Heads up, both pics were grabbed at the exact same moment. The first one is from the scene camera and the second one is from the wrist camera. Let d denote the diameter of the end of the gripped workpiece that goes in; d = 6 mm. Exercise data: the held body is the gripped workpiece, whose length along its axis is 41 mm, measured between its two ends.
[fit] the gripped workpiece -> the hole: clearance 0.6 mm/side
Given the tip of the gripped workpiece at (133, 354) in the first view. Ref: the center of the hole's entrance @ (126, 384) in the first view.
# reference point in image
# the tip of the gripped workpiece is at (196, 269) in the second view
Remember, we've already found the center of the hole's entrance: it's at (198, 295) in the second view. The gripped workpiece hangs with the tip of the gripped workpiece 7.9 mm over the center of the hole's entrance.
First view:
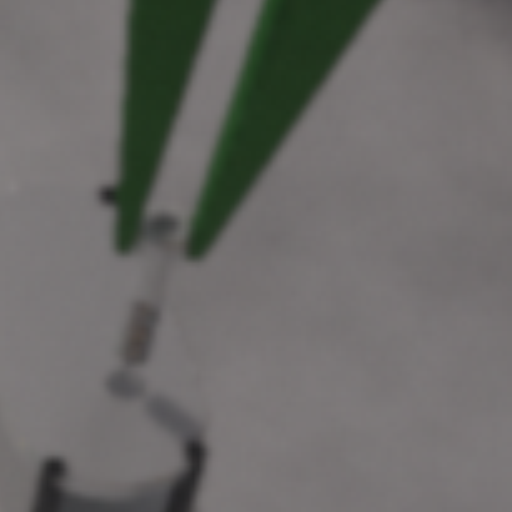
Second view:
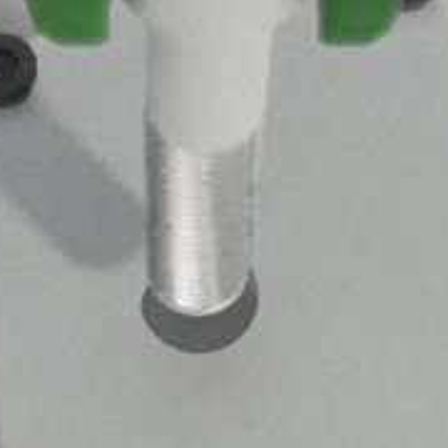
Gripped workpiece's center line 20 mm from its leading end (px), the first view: (148, 292)
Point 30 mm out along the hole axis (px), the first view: (152, 278)
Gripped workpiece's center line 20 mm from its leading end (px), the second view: (204, 109)
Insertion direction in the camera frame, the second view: [0.00, 0.32, 0.95]
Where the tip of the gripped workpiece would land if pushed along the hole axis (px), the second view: (197, 307)
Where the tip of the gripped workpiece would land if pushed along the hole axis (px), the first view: (126, 381)

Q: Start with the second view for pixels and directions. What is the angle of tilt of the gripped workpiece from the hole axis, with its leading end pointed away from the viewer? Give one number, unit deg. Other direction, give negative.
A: -6

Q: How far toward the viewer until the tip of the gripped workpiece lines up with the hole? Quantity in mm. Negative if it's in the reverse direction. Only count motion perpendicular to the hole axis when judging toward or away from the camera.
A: -1

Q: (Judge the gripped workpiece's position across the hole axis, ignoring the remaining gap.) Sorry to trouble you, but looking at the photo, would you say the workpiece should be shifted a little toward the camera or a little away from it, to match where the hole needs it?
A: away
